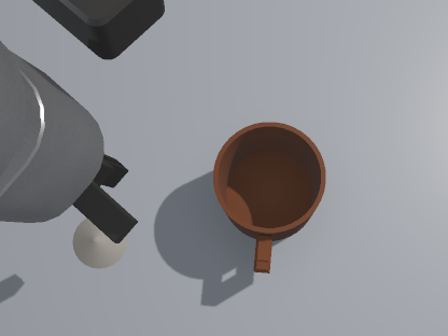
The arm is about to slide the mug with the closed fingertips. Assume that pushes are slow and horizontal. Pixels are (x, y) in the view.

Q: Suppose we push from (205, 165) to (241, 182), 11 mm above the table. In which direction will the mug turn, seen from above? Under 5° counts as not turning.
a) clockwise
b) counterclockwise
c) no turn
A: c
